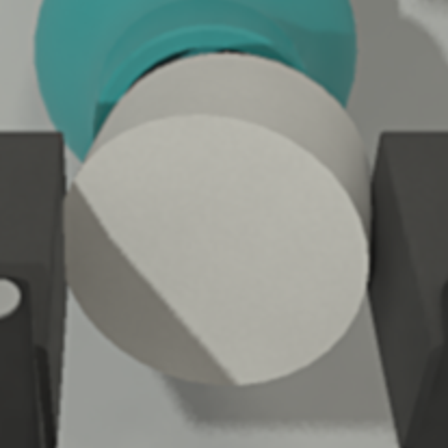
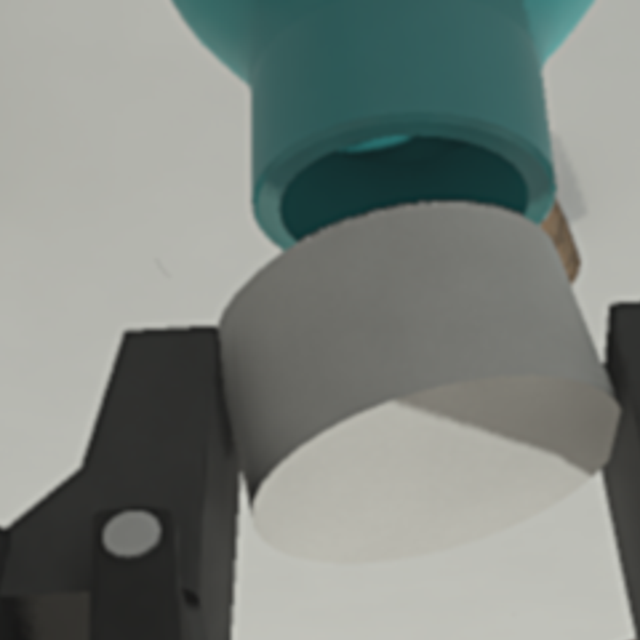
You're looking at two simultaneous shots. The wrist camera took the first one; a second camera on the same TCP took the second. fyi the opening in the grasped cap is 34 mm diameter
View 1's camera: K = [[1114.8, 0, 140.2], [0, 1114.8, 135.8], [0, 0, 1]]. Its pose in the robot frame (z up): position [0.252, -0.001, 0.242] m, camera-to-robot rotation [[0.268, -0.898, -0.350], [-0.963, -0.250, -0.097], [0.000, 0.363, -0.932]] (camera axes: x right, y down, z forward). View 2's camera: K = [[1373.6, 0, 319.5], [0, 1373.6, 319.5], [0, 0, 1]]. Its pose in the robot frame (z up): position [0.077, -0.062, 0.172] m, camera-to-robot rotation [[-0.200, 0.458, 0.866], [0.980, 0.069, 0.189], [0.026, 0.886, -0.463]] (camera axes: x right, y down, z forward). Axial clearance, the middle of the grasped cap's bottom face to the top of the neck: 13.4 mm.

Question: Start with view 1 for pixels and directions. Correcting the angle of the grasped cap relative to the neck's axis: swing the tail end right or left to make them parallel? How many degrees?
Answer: Right, 12°

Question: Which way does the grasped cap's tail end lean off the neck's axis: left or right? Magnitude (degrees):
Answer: Left, 12°

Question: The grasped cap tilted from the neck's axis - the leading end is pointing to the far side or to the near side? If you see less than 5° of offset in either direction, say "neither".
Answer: neither

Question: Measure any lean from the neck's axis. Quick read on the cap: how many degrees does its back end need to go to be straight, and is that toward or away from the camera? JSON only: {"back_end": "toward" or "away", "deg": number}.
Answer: {"back_end": "toward", "deg": 2}

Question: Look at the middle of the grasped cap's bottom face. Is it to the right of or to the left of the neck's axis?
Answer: Right

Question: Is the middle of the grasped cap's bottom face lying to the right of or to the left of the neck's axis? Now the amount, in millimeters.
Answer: Right, 2.1 mm

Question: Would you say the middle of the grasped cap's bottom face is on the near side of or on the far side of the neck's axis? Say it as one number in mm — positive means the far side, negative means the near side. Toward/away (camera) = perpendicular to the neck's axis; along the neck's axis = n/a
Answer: 1.6
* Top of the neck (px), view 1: x=207, y=137
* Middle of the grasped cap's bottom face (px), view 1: x=230, y=182
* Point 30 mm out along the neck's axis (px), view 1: x=222, y=229
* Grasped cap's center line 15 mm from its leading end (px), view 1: x=214, y=239
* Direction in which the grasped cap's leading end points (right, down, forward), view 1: [0.21, -0.42, 0.88]
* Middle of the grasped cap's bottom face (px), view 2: x=388, y=313
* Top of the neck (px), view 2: x=403, y=208
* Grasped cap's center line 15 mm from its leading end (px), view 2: x=427, y=439
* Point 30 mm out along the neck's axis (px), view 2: x=420, y=466
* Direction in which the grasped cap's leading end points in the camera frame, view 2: [-0.23, -0.82, 0.53]
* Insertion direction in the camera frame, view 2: [-0.03, -0.89, 0.46]
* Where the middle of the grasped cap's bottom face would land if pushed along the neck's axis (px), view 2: x=382, y=203
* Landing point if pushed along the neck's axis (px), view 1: x=223, y=144

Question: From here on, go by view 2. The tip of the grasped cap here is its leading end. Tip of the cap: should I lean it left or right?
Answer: Right.

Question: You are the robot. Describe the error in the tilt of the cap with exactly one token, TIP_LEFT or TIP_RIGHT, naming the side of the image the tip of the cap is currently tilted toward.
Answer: TIP_LEFT
